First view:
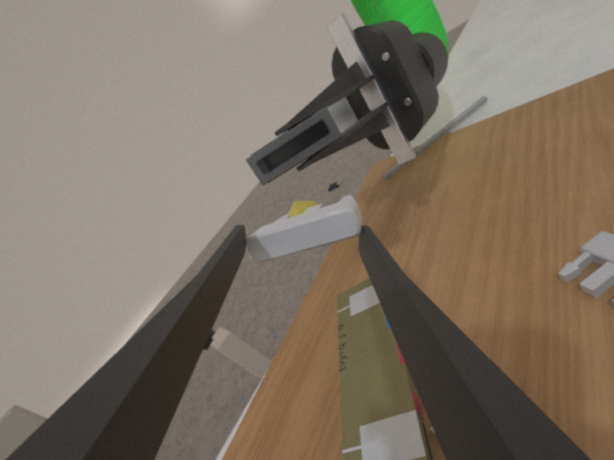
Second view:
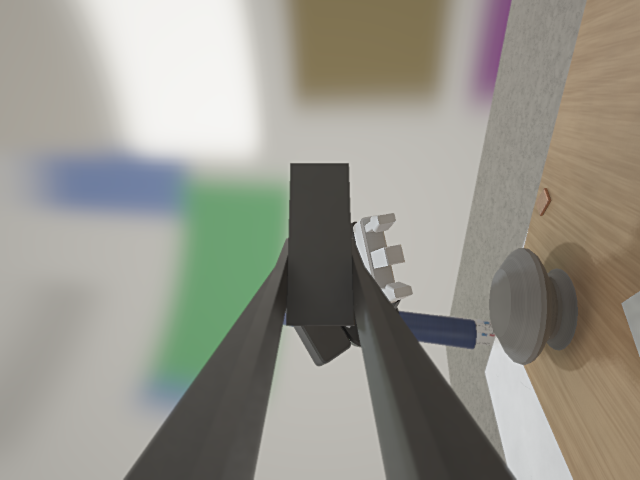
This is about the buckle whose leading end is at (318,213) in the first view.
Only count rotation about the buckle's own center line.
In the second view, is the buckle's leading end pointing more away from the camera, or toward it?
toward
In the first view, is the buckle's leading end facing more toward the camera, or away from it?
away
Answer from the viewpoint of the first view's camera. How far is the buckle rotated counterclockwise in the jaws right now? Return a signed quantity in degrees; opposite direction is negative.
21
